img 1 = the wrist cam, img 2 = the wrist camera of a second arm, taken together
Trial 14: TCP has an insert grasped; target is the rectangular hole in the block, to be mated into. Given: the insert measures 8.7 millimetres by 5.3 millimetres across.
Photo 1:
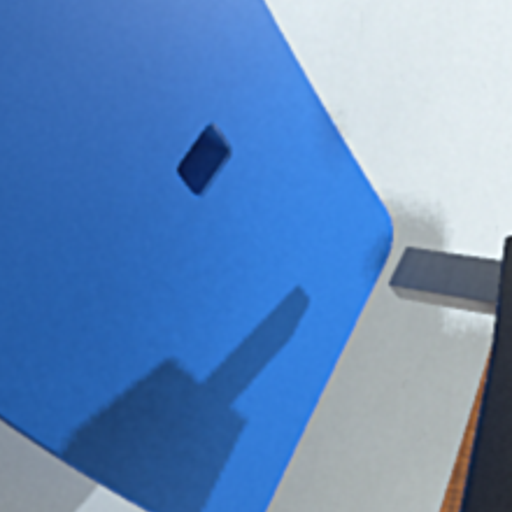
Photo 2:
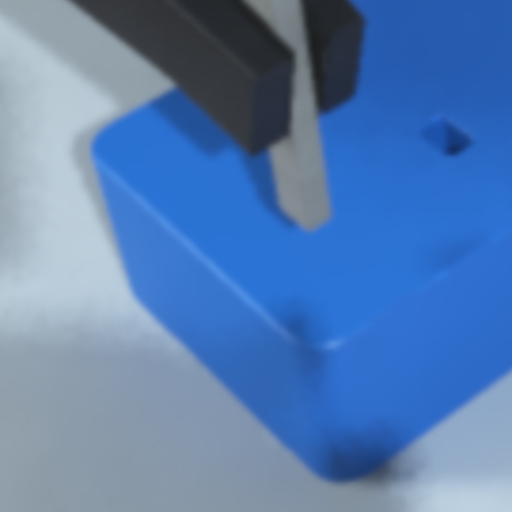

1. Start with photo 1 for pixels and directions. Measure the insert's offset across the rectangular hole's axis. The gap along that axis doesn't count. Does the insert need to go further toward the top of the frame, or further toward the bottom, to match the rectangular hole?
Further toward the top
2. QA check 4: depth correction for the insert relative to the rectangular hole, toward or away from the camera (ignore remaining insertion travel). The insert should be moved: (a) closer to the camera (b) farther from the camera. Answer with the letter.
a
